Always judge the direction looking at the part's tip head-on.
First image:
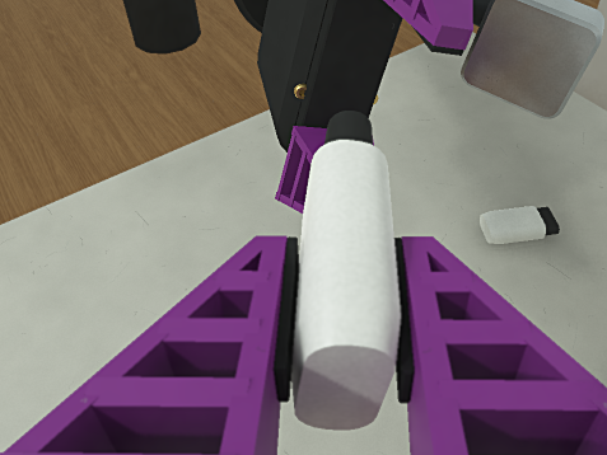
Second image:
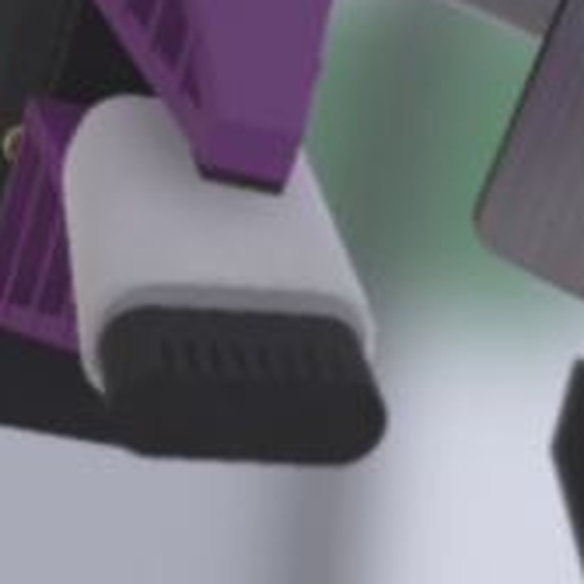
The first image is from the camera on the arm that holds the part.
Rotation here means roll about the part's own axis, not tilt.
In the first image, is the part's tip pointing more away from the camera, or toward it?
away

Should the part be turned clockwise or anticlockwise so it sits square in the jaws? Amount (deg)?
9° clockwise

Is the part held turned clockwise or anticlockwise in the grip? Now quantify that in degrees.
9° anticlockwise
